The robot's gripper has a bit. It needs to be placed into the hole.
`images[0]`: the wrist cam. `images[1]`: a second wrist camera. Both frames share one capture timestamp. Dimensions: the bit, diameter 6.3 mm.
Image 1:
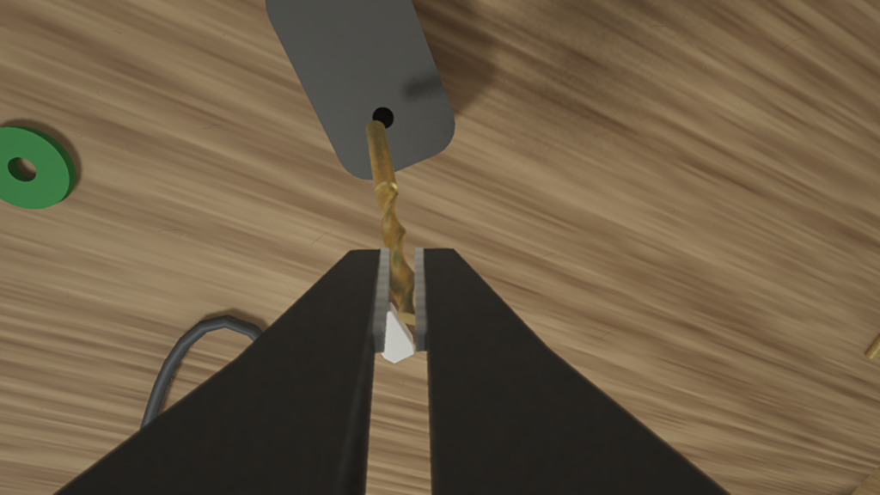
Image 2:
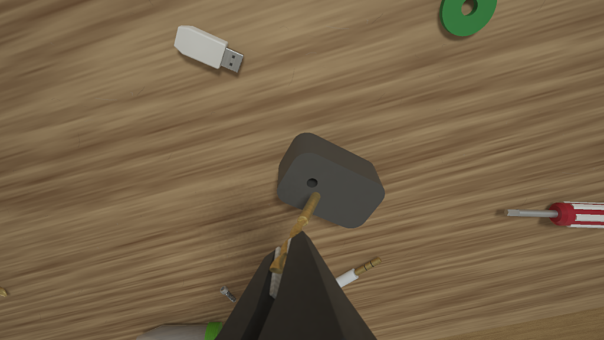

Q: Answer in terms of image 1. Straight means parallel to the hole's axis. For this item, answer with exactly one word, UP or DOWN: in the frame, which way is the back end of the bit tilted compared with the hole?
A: DOWN
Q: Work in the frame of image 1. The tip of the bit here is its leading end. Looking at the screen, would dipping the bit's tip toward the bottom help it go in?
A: Yes
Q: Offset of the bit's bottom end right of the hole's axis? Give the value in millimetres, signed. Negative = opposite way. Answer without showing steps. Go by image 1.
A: -2.7
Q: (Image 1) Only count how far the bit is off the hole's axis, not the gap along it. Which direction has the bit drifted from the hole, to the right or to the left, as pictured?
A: It has drifted to the left.
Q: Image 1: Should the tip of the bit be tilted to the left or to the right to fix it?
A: The tip should be tilted to the right.
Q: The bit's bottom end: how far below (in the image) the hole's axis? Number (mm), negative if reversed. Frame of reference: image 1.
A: 0.9
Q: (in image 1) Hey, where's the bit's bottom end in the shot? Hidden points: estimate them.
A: [375, 128]
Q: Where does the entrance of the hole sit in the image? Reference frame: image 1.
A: [383, 118]
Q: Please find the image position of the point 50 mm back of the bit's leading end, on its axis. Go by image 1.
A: [392, 222]
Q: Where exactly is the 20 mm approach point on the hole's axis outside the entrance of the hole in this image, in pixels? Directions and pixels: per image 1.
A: [383, 125]
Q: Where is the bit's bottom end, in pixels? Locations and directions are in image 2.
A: [316, 196]
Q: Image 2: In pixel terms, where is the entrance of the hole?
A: [312, 182]
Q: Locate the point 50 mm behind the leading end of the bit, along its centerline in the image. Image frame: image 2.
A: [296, 233]
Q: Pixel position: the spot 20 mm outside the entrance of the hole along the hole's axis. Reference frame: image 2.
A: [313, 199]
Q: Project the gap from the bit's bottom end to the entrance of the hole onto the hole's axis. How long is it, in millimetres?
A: 19.4 mm
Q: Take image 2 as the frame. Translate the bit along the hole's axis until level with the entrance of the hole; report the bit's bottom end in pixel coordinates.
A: [314, 180]
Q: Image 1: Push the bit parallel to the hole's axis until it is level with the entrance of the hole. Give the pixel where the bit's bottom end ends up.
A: [376, 120]
